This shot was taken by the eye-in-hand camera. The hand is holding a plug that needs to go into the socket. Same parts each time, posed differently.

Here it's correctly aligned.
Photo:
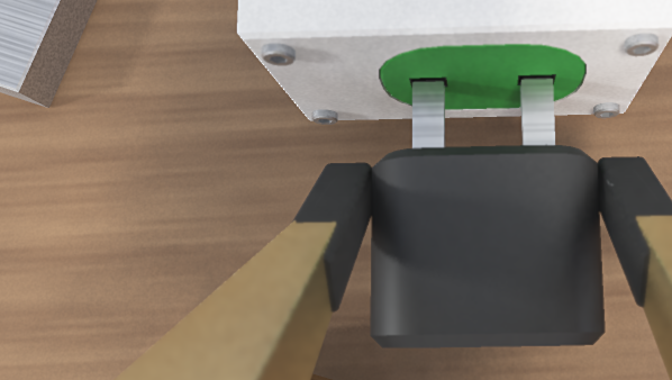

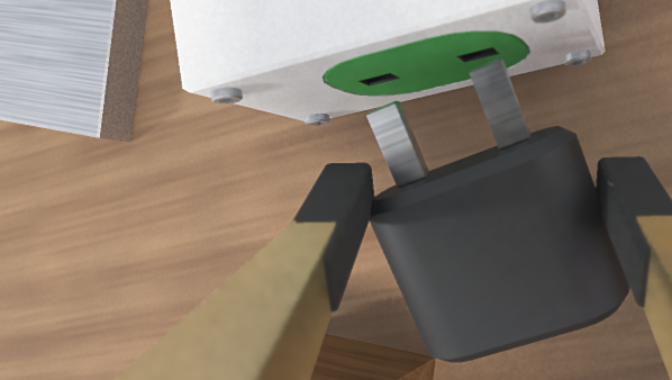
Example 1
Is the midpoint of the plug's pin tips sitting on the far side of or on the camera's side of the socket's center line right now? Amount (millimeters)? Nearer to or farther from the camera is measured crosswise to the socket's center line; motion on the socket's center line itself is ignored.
8 mm to the camera's side
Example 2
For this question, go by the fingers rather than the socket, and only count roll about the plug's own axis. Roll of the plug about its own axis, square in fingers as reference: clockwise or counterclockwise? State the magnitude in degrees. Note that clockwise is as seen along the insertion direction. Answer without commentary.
9° counterclockwise
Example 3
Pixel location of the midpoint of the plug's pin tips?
(432, 85)
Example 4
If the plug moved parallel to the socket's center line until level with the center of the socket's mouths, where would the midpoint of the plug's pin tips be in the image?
(428, 56)
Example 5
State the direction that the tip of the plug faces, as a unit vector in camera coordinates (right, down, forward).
[-0.37, -0.90, -0.22]

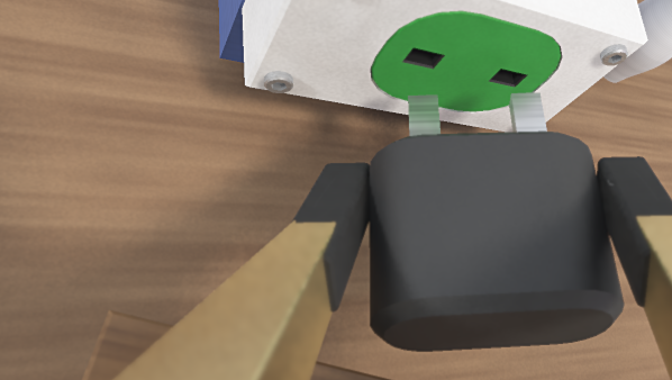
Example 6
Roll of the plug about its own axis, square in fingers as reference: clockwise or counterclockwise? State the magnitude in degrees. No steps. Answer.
5° clockwise
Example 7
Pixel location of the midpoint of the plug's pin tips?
(473, 98)
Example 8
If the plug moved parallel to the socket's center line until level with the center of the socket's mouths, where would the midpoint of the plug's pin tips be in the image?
(468, 68)
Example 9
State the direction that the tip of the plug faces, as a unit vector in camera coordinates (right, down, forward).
[-0.08, -0.87, 0.49]

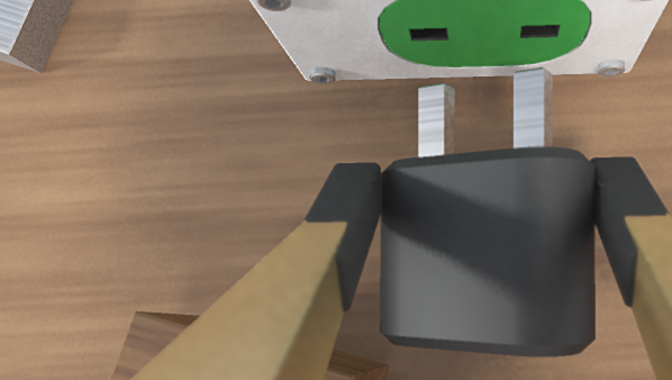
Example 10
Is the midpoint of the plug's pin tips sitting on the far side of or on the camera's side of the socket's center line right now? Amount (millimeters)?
3 mm to the far side
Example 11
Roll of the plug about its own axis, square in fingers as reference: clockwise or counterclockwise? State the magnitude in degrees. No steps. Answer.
28° counterclockwise
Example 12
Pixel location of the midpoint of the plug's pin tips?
(482, 79)
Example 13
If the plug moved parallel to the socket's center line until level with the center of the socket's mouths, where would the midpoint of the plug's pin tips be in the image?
(481, 39)
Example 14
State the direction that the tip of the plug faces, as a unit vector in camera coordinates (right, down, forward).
[0.00, -1.00, 0.04]

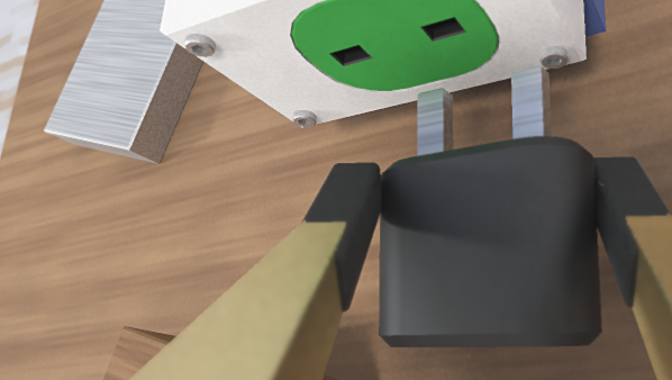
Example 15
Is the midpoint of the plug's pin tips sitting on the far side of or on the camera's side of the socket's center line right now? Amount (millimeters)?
1 mm to the far side
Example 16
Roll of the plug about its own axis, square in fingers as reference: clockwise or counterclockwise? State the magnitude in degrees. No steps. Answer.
27° counterclockwise
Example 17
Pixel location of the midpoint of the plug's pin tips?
(480, 82)
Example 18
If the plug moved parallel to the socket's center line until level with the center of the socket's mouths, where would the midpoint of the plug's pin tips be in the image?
(480, 51)
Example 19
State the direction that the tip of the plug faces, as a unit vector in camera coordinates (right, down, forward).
[-0.01, -0.99, 0.16]

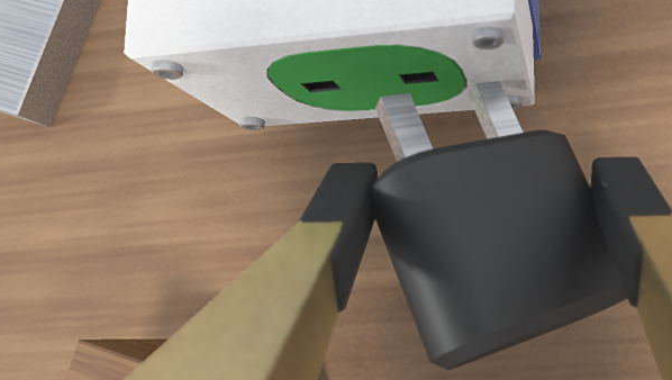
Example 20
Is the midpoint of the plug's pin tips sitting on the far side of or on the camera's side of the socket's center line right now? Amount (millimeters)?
6 mm to the camera's side
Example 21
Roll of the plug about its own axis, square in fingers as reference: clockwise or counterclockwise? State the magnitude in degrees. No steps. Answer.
27° clockwise
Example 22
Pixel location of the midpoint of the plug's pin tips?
(439, 92)
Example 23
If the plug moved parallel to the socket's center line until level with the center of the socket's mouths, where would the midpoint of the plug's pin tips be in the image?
(439, 72)
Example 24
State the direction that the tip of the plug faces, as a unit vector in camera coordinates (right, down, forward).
[-0.37, -0.90, 0.23]

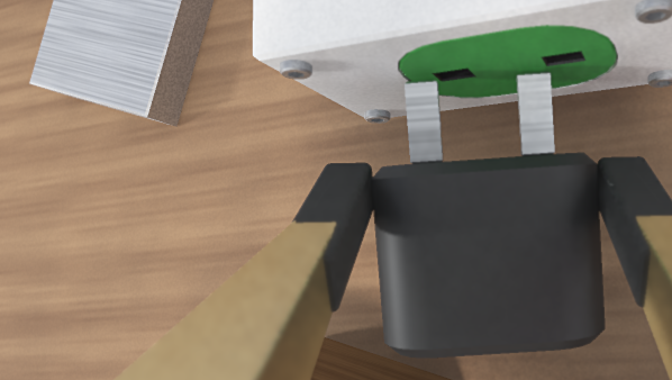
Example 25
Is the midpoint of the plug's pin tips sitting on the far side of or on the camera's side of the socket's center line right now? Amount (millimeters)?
1 mm to the far side
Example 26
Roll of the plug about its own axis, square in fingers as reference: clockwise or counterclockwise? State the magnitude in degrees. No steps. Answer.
0°
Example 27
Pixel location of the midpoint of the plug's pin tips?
(476, 77)
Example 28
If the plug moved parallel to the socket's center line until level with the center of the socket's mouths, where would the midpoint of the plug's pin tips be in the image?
(476, 71)
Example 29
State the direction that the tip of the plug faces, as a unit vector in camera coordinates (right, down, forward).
[-0.07, -0.99, -0.09]

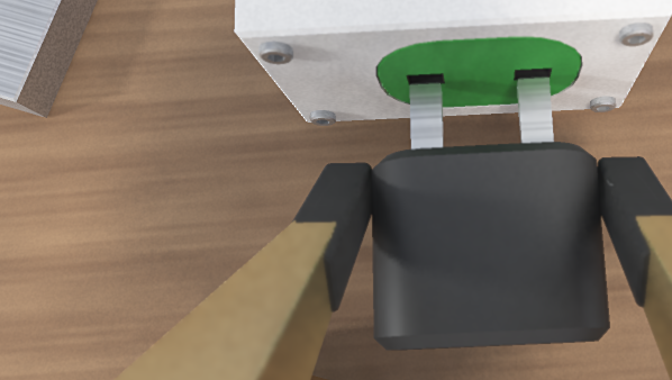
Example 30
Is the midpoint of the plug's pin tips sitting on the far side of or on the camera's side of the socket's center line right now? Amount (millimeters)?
0 mm
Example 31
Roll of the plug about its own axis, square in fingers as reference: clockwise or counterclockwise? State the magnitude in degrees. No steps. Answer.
0°
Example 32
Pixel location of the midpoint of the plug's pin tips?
(479, 83)
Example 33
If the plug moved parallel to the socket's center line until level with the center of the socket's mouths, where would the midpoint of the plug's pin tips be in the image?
(478, 76)
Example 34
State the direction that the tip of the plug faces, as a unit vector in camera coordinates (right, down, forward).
[-0.04, -0.98, 0.18]
